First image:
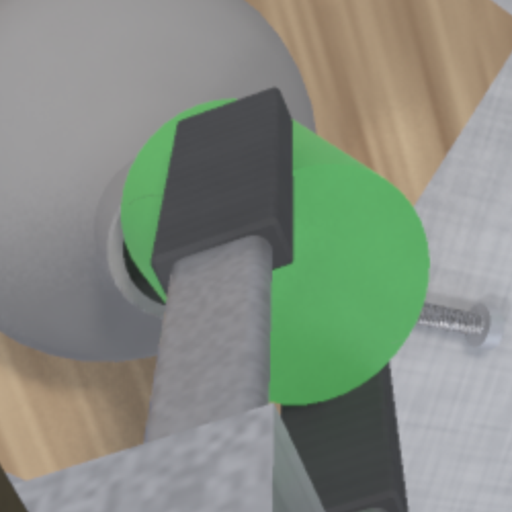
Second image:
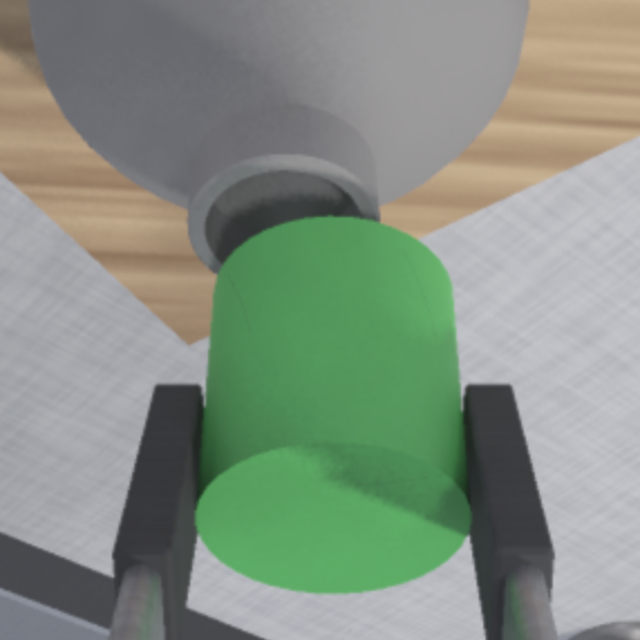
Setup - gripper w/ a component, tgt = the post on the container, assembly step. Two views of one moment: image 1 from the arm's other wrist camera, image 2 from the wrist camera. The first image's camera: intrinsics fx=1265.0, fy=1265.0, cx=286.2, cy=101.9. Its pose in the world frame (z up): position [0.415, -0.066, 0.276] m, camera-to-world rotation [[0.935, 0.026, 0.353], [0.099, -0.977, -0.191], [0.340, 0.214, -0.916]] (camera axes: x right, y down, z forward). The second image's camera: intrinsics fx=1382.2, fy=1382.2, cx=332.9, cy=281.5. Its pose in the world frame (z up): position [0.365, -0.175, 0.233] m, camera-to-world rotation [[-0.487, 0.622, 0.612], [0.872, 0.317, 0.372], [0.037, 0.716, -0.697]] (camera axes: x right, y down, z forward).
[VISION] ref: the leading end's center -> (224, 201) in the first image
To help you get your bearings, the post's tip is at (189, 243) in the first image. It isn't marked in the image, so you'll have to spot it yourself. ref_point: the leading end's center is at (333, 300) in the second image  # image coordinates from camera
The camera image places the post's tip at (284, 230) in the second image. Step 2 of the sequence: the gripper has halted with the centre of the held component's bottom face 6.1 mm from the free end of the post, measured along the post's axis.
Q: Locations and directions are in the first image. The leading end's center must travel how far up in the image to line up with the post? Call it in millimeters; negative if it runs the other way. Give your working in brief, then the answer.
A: Leading end at (224, 201), post at (189, 243)
Gap along the axis ≈ 6.1 mm
Pushed straight on, it lands at (211, 189)
Its miss has a component of 51.5 px up in the image
Scale that way ≈ 6.81 px/mm
Offset = 51.5 / 6.81 = 7.6 mm
Final answer: -7.6

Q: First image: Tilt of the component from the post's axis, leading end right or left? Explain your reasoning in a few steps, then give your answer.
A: Leading end at (224, 201)
30 mm back along its center line: (311, 281)
If it were straight, that would be at (301, 277)
The difference has a component of 10.0 px right
At about 8.29 px/mm, that's 10.0 / 8.29 = 1.2 mm
Its rear end leans asin(1.2 / 30) = 2° that way, so its leading end points left
Final answer: Left

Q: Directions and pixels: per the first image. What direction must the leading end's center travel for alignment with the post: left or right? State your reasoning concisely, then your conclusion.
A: Leading end at (224, 201), post at (189, 243)
Gap along the axis ≈ 6.1 mm
Pushed straight on, it lands at (211, 189)
Its miss has a component of 22.6 px right
Scale that way ≈ 6.93 px/mm
Offset = 22.6 / 6.93 = 3.3 mm
Final answer: Left

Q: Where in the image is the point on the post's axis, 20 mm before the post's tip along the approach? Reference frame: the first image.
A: (232, 293)

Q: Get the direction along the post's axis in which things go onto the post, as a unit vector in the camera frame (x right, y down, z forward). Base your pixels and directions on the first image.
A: [-0.34, -0.21, 0.92]

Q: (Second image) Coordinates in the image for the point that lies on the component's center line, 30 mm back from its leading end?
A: (333, 511)

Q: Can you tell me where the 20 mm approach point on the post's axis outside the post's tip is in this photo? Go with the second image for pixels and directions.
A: (286, 355)

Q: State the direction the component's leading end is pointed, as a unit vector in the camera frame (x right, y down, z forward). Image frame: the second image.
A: [0.00, -0.74, 0.68]

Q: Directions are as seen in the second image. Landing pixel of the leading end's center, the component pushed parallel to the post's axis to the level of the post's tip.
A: (331, 264)

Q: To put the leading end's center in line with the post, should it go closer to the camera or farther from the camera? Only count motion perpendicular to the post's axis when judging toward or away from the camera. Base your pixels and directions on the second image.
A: Closer

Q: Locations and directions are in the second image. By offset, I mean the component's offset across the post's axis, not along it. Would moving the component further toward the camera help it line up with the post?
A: Yes

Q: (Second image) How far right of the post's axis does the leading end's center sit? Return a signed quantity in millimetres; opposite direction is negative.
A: 5.6

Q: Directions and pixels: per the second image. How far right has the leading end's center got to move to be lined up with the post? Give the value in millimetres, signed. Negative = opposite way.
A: -5.6
